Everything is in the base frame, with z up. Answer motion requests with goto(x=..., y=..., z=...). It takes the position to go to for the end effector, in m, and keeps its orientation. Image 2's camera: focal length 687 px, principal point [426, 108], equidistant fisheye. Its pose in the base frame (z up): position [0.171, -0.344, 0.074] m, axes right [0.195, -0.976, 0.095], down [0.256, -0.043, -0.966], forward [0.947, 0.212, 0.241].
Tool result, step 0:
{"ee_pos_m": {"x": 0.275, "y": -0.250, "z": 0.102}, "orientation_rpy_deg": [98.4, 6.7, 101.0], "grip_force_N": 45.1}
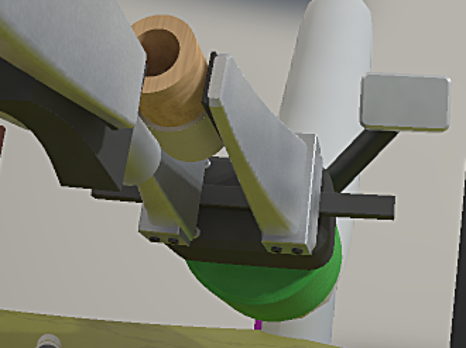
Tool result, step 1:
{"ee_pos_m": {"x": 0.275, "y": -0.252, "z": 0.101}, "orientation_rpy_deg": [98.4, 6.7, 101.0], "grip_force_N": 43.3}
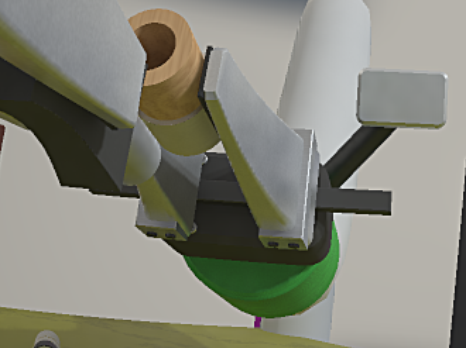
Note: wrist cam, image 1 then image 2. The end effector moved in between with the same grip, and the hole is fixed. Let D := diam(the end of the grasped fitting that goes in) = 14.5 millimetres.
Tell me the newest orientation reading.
[98.4, 6.7, 101.0]
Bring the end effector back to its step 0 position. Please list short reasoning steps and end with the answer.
Now at {"x": 0.275, "y": -0.252, "z": 0.101}
Move by {"x": 0.000, "y": 0.002, "z": 0.001}
x: 0.275 + 0.000 = 0.275
y: -0.252 + 0.002 = -0.250
z: 0.101 + 0.001 = 0.102
So: goto(x=0.275, y=-0.250, z=0.102)
